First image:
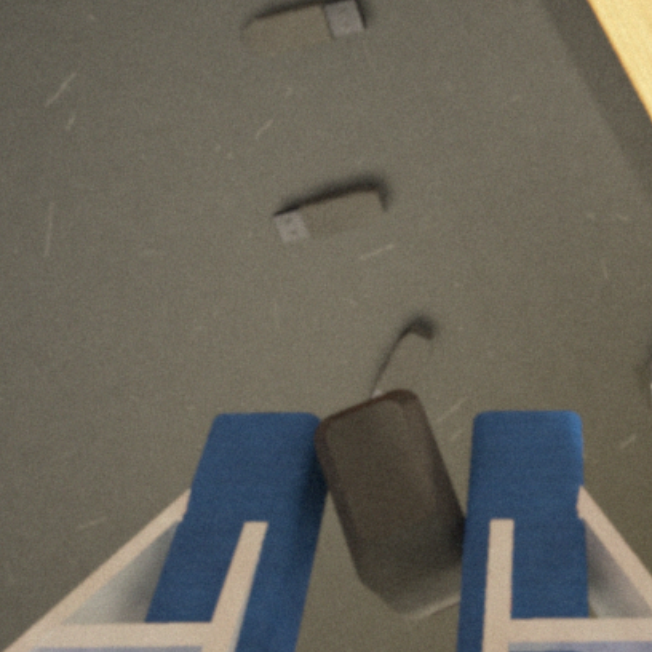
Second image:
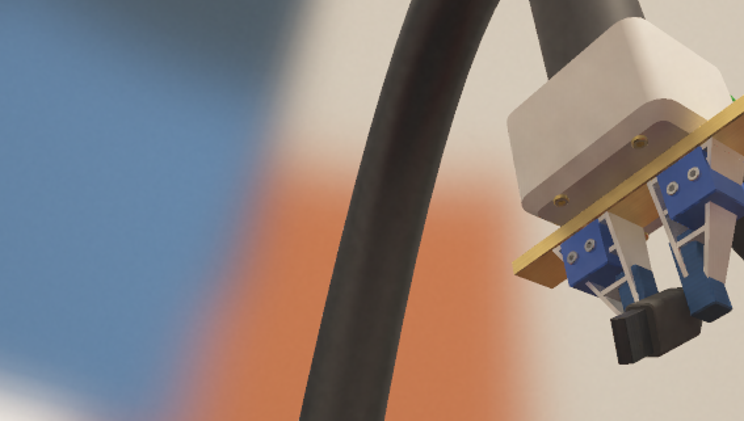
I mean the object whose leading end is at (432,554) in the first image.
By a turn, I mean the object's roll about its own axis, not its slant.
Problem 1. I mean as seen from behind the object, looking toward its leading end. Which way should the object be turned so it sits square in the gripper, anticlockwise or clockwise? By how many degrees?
Clockwise, 23 degrees
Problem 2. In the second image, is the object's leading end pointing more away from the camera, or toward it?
Toward
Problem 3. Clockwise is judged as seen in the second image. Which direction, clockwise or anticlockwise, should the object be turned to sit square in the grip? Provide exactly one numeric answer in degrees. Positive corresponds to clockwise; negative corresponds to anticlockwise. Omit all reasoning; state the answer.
-23
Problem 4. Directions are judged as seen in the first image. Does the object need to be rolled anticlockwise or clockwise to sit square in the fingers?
Clockwise
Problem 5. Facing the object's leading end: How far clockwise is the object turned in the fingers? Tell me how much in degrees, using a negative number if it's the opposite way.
23
